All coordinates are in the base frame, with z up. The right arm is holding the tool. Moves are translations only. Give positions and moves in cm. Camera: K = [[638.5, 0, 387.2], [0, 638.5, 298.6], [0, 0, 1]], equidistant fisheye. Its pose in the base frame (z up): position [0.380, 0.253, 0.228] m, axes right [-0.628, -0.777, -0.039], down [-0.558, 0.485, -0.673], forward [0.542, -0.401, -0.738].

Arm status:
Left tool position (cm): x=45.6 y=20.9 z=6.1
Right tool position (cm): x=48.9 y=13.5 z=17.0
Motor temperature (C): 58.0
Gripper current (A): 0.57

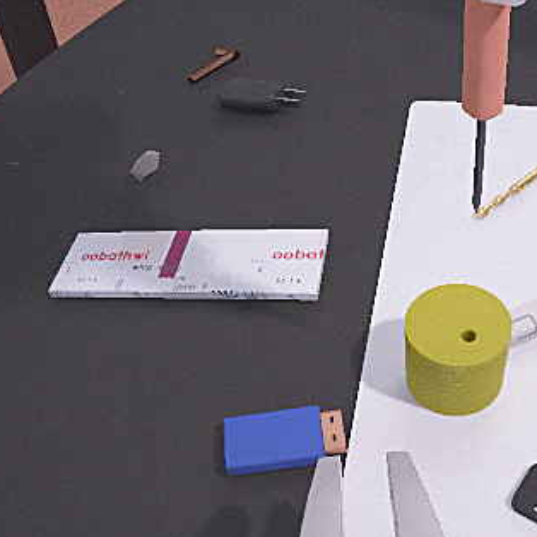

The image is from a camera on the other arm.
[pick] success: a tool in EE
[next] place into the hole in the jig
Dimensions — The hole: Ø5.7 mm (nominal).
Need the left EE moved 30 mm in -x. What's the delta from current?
x=-3.0 y=0.0 z=0.0

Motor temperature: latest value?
58.0 C

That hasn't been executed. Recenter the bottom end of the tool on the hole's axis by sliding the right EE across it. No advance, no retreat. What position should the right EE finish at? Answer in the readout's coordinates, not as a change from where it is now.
x=48.6 y=13.6 z=17.0
